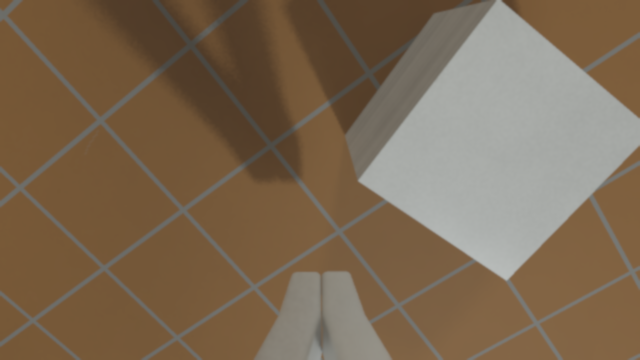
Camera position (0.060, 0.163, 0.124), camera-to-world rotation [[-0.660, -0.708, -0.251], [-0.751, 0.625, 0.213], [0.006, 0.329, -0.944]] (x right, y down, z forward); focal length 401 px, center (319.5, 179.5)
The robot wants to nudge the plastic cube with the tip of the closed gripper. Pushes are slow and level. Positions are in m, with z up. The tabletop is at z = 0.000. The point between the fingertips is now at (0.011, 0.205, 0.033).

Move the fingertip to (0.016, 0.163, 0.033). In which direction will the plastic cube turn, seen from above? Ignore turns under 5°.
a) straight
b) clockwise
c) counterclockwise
a

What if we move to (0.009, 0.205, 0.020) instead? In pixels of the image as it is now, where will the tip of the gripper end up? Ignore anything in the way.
(325, 273)

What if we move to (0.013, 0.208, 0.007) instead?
(308, 249)
